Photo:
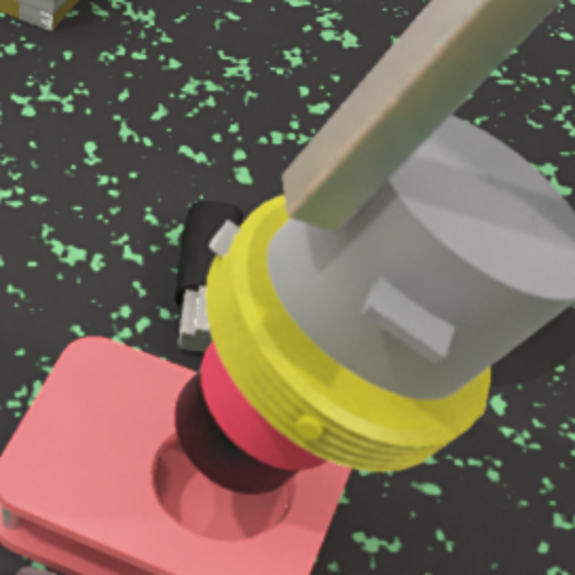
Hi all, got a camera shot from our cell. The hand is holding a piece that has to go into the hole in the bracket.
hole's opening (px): (222, 479)
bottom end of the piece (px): (232, 435)
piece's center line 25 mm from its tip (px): (296, 376)
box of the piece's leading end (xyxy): [174, 379, 288, 494]
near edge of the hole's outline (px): (206, 534)
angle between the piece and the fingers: 0°
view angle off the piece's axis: 44°
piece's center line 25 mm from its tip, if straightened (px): (253, 364)
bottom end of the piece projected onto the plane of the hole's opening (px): (221, 470)

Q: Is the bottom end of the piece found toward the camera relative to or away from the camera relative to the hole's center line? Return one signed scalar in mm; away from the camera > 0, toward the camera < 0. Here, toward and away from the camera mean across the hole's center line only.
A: 2.4

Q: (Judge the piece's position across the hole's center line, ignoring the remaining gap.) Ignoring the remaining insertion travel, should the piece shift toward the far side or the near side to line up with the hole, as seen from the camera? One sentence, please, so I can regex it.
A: It should shift toward the near side.

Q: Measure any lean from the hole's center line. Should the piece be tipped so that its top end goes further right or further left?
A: left

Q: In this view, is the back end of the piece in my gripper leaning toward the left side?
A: No
